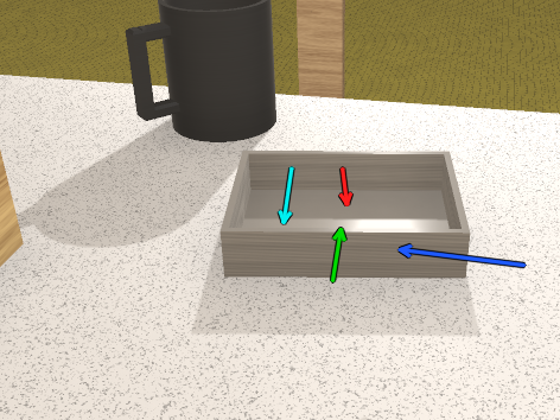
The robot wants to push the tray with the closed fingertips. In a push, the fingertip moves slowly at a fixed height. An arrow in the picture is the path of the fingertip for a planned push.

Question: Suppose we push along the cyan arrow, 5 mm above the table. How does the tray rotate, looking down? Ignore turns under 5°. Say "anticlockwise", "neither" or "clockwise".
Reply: anticlockwise

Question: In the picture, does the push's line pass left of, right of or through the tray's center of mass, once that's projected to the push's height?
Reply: Left of it

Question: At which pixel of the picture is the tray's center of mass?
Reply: [345, 216]

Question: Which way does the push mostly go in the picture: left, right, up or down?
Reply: down

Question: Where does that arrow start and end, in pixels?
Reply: From [291, 168] to [283, 222]
